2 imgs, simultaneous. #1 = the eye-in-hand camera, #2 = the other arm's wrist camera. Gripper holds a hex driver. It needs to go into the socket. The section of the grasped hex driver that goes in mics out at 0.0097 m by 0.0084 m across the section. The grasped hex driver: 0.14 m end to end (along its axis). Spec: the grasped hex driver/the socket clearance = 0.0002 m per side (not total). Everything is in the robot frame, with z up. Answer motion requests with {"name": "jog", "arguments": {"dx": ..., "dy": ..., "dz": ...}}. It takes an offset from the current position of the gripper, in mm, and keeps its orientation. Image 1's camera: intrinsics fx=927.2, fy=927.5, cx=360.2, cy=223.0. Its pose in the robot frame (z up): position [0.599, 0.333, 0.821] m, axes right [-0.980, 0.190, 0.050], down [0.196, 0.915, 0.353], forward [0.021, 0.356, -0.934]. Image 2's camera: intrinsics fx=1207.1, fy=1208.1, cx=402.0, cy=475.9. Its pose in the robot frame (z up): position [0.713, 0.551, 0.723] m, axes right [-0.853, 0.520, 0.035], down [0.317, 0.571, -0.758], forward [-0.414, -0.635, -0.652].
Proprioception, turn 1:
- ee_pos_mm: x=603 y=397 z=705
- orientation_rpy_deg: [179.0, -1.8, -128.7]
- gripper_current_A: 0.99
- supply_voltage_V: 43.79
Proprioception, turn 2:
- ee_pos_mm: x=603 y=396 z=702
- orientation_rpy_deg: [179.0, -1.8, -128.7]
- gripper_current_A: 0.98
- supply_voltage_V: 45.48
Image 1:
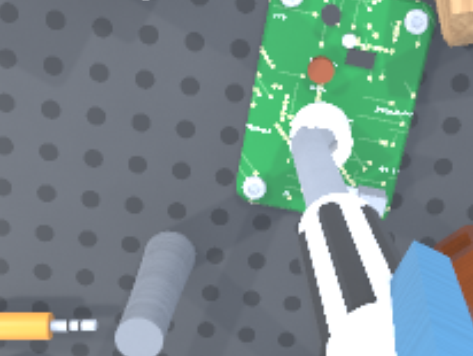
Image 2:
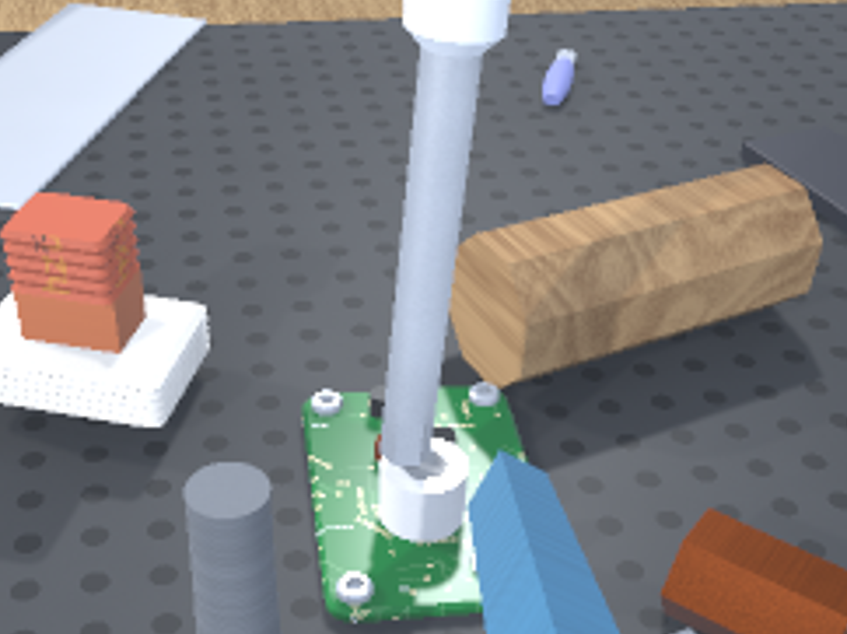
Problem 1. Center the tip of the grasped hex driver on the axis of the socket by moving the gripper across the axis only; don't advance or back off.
{"name": "jog", "arguments": {"dx": -4, "dy": 2, "dz": 0}}
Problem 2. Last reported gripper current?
0.98 A
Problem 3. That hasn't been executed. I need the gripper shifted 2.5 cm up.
{"name": "jog", "arguments": {"dx": 0, "dy": 0, "dz": 25}}
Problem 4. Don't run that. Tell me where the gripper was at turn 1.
x=603 y=397 z=705
